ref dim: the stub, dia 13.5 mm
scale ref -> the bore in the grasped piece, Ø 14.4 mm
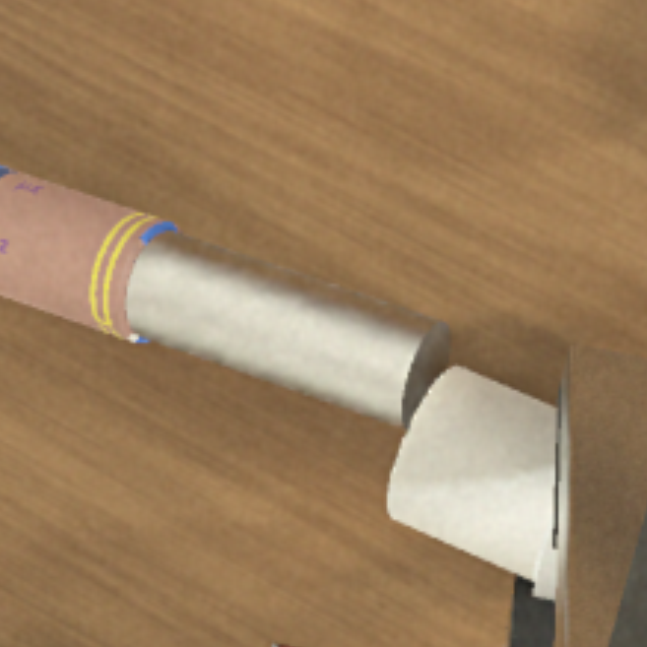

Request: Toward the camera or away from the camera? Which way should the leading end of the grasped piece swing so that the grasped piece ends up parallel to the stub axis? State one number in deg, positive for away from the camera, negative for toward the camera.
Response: +3
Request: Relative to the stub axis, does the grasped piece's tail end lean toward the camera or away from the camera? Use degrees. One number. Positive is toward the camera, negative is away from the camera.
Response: -3
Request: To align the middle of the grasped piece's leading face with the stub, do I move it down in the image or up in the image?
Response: Up
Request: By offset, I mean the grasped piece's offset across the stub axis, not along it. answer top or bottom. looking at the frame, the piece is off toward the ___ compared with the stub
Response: bottom
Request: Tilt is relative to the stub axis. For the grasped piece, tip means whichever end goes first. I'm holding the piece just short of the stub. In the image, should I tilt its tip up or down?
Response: Down
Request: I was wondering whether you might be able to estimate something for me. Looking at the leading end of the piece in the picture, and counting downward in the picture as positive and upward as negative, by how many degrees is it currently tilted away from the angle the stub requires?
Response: -4°
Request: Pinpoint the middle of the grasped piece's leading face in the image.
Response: (424,442)
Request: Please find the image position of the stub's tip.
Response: (426,376)
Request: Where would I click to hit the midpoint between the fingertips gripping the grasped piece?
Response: (579,494)
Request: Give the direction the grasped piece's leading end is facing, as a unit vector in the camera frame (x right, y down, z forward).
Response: [-0.91, -0.40, 0.11]
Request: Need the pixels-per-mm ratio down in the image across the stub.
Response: 8.6
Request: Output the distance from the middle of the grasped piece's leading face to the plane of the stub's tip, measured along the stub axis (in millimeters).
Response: 2.4 mm
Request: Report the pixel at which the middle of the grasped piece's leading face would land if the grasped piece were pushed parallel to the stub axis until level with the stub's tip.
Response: (406,435)
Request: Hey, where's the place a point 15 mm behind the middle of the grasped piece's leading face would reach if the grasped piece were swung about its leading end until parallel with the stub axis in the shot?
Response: (543,483)
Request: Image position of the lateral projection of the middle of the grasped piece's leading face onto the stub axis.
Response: (445,382)
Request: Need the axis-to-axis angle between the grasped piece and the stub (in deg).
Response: 5 degrees
